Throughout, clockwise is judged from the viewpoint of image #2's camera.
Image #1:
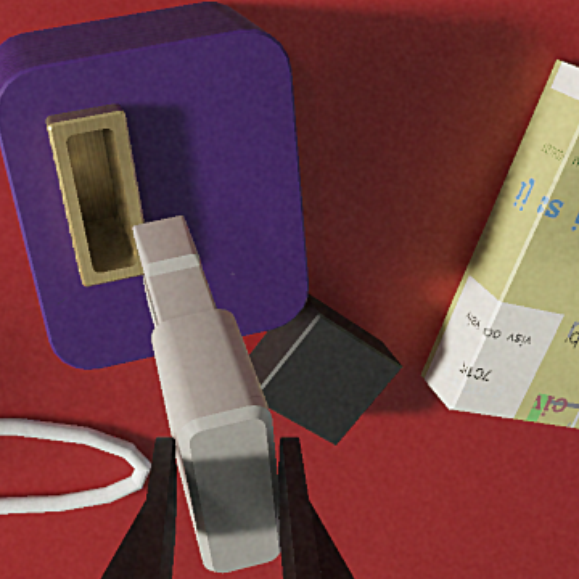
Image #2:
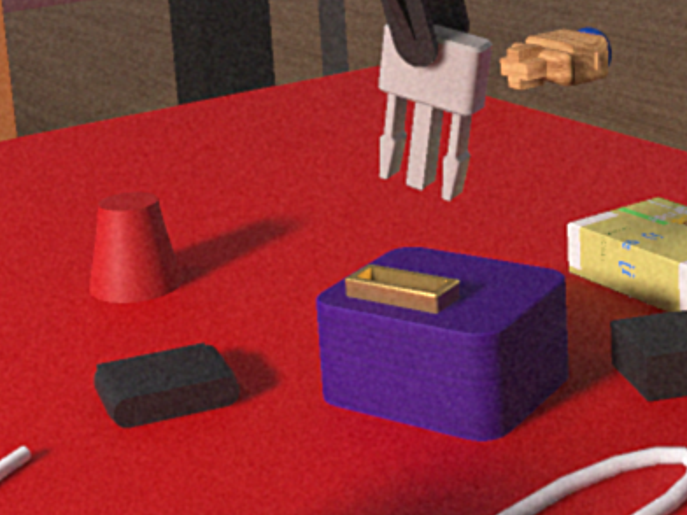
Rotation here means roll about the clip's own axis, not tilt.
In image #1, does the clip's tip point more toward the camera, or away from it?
away
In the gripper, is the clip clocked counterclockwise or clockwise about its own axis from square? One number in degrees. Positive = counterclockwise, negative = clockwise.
6
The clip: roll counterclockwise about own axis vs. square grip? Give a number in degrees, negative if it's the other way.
6
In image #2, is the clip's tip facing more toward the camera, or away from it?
away
